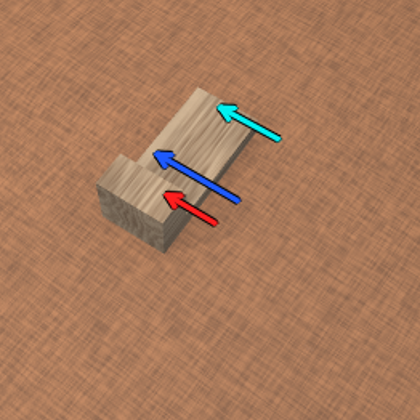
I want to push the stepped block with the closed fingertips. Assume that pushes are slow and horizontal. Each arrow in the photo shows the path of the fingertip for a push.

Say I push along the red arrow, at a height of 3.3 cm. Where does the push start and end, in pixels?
From [214, 223] to [166, 194]

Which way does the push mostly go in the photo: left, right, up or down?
left

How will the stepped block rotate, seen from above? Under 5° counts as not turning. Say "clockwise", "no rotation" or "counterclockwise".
clockwise
